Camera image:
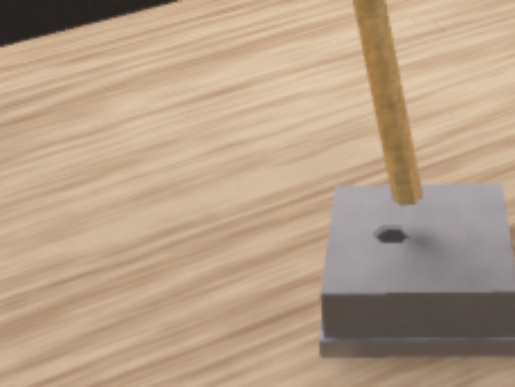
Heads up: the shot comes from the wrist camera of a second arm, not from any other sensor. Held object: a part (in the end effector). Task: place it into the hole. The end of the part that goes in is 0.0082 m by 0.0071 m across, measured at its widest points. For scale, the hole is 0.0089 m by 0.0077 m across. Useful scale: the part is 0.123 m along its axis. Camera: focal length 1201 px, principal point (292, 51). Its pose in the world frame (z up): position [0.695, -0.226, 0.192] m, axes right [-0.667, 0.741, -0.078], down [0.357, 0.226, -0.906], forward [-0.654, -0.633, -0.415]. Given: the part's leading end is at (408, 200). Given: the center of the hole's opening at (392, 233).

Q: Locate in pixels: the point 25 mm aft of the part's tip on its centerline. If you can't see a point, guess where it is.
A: (391, 113)
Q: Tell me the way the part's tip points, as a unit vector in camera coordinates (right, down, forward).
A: [0.20, 0.94, 0.28]
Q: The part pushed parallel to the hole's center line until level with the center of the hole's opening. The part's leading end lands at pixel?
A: (409, 234)
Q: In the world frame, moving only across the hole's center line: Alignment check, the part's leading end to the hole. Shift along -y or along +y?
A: -y
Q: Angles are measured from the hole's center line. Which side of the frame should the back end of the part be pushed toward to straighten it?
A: Right
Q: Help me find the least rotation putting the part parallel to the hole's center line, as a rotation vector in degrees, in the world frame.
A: [-8, -3, -1]
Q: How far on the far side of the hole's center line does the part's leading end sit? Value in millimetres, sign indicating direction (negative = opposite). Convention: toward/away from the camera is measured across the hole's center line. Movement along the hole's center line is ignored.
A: -0.5
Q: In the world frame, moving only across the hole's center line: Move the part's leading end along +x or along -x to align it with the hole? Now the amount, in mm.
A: 2.6 mm +x
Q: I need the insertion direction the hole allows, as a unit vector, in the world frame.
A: [0.06, 0.05, -1.00]
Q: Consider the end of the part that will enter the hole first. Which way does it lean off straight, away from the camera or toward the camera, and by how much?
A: Toward the camera, 3.2°
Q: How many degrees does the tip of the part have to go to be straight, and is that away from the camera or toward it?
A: 3.2°, away from the camera
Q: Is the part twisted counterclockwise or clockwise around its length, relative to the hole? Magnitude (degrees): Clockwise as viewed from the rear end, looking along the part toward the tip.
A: Hard to tell from this view: somewhere between 13.0° clockwise and 21.0° counterclockwise. I'd look again from closer, or from another side.
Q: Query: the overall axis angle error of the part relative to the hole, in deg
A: 8.6
